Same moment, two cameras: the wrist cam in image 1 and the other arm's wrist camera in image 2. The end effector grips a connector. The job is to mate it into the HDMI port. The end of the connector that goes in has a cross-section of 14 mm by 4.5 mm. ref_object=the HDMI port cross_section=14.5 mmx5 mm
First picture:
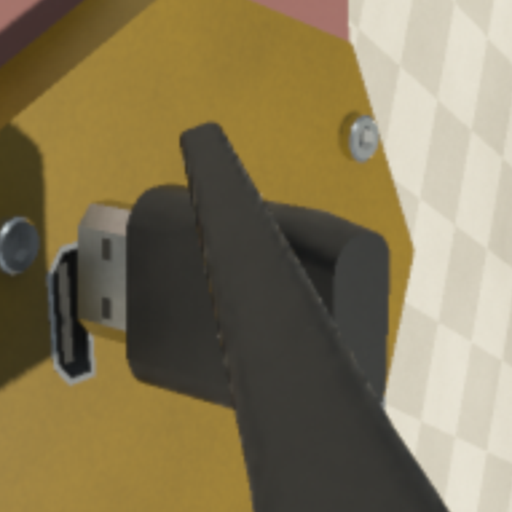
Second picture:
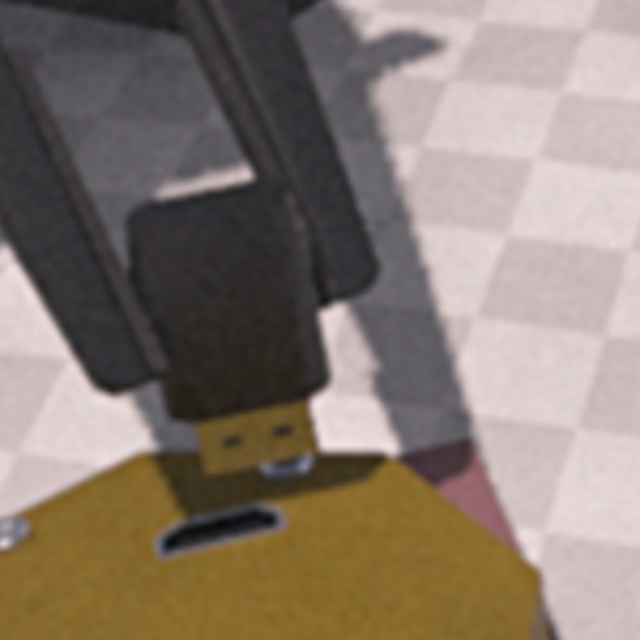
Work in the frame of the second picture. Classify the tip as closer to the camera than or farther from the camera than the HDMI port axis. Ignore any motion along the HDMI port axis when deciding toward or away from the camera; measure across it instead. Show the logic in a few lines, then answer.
The second picture: tip at [262, 454], HDMI port at [219, 528]
The first picture: tip at [91, 268], HDMI port at [70, 314]
Let g be the gap along the axis, d the offset away from the second picture's camera, and s the offset to the right in the second picture
s ≈ 7.1 mm
In the second picture it looks 7.4 mm out along the axis: 0.81 g + 0.59 d - 0.01 s = 7.4
In the first picture it looks 1.0 mm out along the axis: 0.72 g - 0.63 d - 0.28 s = 1.0
Solving: g = 6.9 mm, d = 3.2 mm
Answer: farther
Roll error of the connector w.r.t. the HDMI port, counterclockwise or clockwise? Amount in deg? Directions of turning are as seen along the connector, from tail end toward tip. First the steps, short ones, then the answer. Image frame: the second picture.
Across its tip, its midline runs from [205, 466] to [320, 442]
Matched to the HDMI port, that would run from [206, 469] to [319, 440]
So it's rolled about 4° clockwise
Answer: clockwise, 4°
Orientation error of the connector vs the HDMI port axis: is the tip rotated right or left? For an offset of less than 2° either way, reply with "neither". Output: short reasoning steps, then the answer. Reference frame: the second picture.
Tip at [262, 454]
30 mm back along its center line: [212, 237]
If it were straight, that would be at [217, 236]
The difference has a component of 4.9 px left
At about 9.06 px/mm, that's 4.9 / 9.06 = 0.5 mm
Its tail end leans asin(0.5 / 30) = 1° that way, so its tip points right
Answer: neither
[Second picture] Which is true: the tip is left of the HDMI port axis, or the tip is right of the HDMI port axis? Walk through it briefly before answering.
Tip at [262, 454], HDMI port at [219, 528]
Gap along the axis ≈ 6.9 mm
Pushed straight in, it lands at [272, 500]
Its miss has a component of 58.7 px right
Scale that way ≈ 8.24 px/mm
Offset = 58.7 / 8.24 = 7.1 mm
Answer: right
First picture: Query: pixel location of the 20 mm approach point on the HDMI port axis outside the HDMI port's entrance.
[210, 348]
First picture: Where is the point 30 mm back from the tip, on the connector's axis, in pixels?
[324, 322]
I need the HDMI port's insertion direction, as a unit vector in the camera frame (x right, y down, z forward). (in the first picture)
[-0.69, -0.11, 0.71]
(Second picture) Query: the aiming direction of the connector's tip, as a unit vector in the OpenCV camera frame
[0.10, 0.72, 0.68]
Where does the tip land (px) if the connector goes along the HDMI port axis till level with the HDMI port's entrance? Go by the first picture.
[45, 258]
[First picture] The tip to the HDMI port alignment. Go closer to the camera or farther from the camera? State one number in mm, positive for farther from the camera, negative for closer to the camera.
5.7
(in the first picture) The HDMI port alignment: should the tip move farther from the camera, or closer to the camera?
farther
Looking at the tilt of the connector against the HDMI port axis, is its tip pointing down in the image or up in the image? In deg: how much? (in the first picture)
up, 1°
